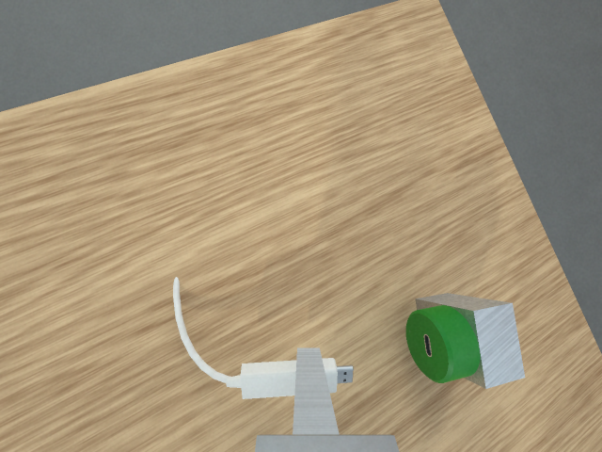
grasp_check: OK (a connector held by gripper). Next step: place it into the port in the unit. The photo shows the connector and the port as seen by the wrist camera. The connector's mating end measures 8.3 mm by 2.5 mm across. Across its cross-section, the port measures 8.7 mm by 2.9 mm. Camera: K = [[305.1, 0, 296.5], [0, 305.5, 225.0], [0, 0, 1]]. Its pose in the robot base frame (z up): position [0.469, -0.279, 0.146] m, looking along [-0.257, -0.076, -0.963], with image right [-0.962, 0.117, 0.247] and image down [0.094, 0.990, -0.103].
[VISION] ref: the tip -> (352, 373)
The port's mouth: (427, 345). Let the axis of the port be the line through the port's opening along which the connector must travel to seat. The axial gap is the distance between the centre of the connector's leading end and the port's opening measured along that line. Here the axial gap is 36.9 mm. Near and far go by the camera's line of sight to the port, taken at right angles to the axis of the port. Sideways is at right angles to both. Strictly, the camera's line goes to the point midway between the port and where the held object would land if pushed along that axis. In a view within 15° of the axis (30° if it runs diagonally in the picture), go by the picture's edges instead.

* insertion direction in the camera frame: [0.96, -0.09, 0.26]

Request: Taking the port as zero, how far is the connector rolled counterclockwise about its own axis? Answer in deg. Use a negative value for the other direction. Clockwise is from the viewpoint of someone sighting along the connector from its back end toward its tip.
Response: -26

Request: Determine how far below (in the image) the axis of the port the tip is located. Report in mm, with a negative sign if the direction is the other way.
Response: 3.9

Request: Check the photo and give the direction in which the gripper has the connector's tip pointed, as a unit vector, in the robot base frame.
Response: [-0.98, 0.08, 0.19]
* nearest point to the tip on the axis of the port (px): (350, 363)

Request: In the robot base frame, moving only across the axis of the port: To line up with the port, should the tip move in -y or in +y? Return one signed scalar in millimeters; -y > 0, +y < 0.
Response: 4.2
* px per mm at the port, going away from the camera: 1.3
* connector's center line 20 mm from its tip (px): (303, 377)

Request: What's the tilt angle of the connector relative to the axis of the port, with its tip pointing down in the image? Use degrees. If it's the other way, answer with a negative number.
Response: 8
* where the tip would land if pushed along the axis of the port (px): (429, 355)

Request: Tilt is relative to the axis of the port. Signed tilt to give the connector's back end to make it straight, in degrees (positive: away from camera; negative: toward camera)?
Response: -8°

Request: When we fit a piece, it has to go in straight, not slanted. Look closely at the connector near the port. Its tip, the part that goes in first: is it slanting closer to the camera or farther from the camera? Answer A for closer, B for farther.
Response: A

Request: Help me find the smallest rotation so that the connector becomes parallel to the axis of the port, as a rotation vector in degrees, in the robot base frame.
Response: [0, -11, 4]
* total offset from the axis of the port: 4.2 mm
